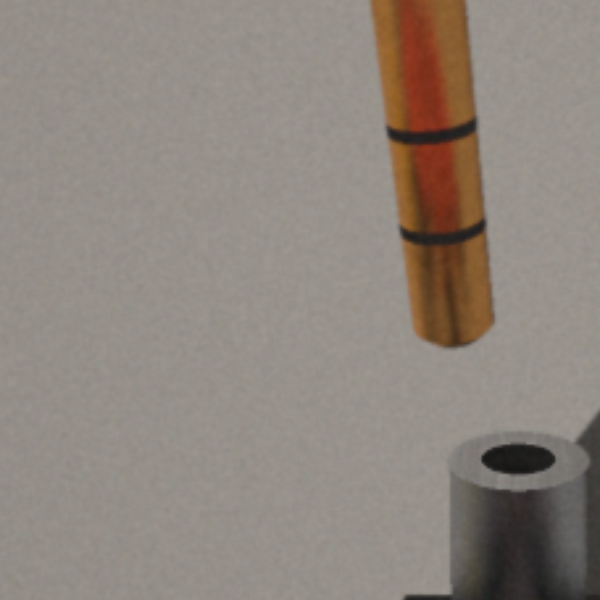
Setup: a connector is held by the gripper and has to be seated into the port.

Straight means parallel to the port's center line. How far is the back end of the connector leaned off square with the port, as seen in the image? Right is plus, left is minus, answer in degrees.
-4.3°

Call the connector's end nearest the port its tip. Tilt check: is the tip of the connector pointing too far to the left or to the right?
right

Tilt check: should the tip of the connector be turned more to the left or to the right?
left

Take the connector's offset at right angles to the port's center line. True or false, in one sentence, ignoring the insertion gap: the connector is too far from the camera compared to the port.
False, it is not too far from the camera.

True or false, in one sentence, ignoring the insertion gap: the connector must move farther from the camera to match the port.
True, it must move farther from the camera.

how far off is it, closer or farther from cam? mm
closer, 7 mm

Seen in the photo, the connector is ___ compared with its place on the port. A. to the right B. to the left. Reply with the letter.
B

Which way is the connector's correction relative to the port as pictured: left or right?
Right

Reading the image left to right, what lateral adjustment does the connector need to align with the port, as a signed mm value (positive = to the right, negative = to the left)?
+5 mm

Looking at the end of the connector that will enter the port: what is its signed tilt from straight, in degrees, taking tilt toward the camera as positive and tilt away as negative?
-15.1°

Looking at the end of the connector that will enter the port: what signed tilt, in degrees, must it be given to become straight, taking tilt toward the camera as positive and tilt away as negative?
15.1°

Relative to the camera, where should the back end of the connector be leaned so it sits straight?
Away from the camera
